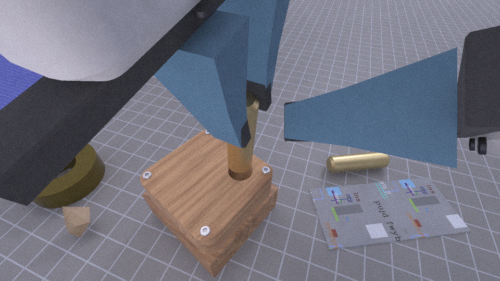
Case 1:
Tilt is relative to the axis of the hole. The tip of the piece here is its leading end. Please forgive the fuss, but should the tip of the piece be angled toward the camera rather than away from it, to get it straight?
Yes
